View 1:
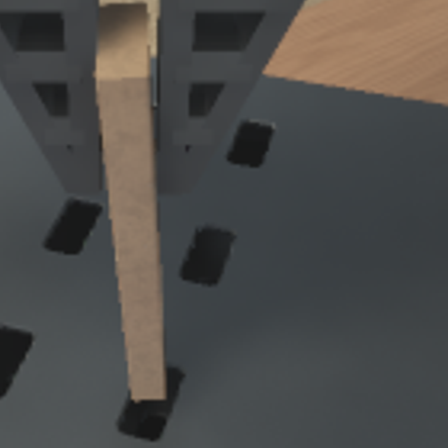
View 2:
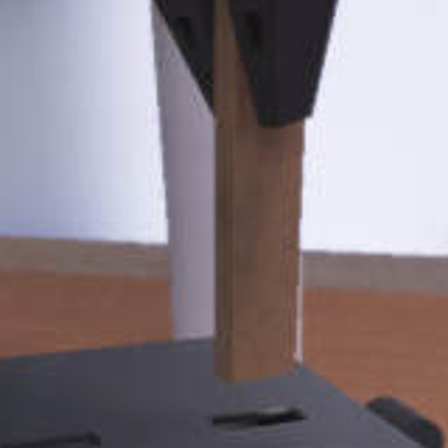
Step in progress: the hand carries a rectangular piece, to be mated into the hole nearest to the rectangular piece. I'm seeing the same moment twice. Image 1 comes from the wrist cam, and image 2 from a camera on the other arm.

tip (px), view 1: [148, 364]
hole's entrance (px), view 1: [151, 398]
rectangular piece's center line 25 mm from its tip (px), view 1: [140, 261]
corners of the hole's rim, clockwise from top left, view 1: [145, 358], [185, 368], [158, 441], [116, 429]
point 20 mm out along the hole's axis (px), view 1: [151, 323]
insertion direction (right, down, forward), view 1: [0.02, 0.61, 0.79]
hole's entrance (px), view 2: [257, 418]
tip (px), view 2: [254, 373]
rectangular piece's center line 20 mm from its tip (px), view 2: [257, 256]
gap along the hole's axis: 8.6 mm
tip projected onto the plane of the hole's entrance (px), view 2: [256, 420]
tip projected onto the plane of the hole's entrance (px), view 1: [148, 394]

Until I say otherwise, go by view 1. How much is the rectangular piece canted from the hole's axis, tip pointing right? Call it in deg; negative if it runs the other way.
3

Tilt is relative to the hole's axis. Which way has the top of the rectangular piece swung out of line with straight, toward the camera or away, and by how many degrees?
Toward the camera, 2°

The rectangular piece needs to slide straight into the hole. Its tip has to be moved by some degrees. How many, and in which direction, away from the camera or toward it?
2 degrees, toward the camera.

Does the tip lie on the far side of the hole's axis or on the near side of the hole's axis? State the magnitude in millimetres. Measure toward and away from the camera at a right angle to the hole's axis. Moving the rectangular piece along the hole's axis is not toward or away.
far side, 0.9 mm

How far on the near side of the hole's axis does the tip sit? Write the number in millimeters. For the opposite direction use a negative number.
-0.9

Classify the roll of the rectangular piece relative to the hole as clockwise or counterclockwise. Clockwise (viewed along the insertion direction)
counterclockwise

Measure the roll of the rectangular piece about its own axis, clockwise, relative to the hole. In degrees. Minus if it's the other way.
-19

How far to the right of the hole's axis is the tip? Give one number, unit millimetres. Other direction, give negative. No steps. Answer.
-0.6
